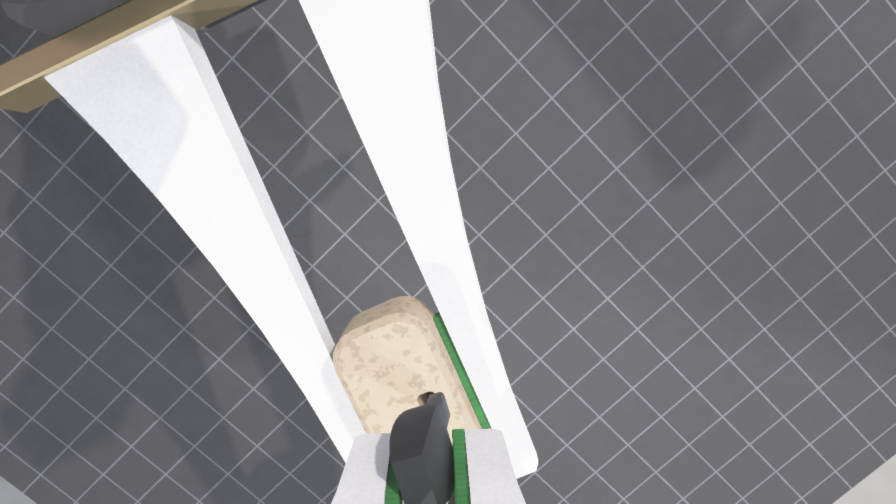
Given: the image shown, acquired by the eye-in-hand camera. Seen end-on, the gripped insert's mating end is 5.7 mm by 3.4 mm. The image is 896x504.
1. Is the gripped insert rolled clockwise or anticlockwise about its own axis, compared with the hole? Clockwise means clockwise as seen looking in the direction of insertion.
Clockwise

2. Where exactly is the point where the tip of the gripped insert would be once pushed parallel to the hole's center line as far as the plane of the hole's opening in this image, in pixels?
[440, 395]

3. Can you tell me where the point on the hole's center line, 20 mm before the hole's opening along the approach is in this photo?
[426, 450]

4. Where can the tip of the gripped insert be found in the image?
[439, 406]

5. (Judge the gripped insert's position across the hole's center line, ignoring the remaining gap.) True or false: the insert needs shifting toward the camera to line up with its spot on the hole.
False

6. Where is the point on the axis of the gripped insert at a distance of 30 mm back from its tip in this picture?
[422, 461]

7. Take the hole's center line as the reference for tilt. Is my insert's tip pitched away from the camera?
Yes.

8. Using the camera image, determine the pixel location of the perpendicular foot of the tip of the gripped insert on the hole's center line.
[429, 417]

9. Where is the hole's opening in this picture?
[430, 406]

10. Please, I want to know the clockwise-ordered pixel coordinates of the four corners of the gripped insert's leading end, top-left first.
[427, 394], [443, 390], [451, 417], [435, 421]

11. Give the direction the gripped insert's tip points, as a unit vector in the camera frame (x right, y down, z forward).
[0.08, -0.07, 0.99]

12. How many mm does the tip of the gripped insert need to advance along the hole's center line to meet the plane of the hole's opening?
6 mm

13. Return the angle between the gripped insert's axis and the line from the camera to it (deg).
17°

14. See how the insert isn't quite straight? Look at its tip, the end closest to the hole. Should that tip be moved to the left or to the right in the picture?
Left

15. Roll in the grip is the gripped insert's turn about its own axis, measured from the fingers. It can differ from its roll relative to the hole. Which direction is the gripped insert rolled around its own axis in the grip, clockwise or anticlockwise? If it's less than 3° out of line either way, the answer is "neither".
Anticlockwise
